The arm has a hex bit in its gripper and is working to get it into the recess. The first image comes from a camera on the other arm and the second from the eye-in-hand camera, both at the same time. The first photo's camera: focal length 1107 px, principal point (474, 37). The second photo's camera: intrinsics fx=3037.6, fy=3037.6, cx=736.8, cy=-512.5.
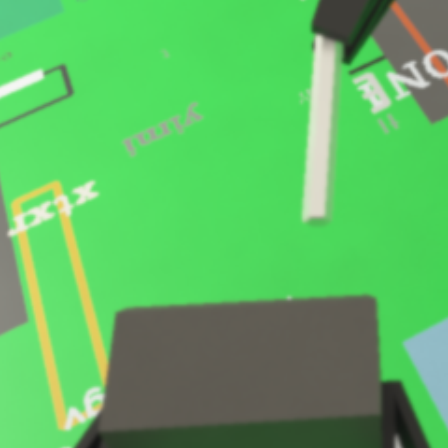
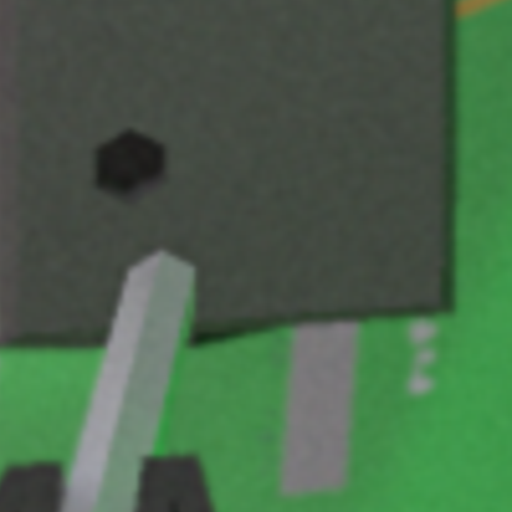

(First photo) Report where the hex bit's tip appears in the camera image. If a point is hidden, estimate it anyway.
(316, 222)
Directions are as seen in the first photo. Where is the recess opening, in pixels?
(293, 322)
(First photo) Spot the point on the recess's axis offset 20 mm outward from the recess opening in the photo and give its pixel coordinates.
(296, 191)
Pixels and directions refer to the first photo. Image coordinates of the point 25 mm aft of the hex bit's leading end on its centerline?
(327, 65)
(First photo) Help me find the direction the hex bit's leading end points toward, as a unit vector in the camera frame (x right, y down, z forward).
[0.01, 0.87, -0.50]
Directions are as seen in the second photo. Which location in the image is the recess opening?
(130, 166)
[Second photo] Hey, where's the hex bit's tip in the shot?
(163, 284)
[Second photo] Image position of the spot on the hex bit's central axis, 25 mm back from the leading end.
(115, 473)
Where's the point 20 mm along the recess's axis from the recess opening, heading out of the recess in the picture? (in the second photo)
(158, 260)
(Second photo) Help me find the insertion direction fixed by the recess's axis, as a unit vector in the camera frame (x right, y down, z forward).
[-0.27, -0.04, 0.96]
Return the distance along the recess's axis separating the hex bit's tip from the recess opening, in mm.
15.2 mm
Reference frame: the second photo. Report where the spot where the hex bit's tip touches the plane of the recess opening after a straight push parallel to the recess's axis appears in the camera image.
(141, 212)
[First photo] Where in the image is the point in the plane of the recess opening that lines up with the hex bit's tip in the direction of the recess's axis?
(315, 323)
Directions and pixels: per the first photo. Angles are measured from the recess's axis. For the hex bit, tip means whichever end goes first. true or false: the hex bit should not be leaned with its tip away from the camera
true
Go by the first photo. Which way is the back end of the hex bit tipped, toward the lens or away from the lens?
Toward the lens
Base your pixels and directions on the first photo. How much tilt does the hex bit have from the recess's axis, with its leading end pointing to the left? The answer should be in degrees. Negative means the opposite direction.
3
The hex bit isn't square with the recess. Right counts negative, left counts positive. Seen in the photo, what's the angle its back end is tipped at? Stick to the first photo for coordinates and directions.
-3°
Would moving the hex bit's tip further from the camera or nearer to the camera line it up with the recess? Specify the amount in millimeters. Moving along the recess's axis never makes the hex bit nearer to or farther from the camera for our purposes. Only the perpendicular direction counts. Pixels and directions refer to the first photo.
nearer, 0.5 mm
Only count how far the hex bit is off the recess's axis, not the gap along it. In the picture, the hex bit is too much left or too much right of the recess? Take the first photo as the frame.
Too much right
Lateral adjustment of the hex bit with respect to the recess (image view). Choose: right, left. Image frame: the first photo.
Left
